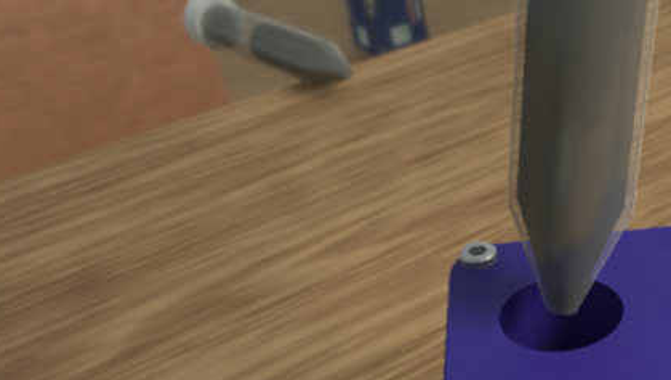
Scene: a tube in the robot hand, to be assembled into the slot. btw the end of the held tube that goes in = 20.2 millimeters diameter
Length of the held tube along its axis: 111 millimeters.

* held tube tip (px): [561, 308]
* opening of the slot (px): [561, 312]
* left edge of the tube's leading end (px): [546, 307]
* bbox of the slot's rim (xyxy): [499, 276, 623, 352]
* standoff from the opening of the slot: 0.8 mm
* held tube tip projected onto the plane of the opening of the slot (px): [562, 312]

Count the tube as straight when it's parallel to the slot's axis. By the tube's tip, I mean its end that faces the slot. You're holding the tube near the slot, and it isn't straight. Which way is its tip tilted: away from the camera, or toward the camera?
toward

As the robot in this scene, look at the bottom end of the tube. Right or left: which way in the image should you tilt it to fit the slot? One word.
right

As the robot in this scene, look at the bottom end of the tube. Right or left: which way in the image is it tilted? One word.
left

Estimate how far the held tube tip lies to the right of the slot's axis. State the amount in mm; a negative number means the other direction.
0.1
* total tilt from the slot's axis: 15°
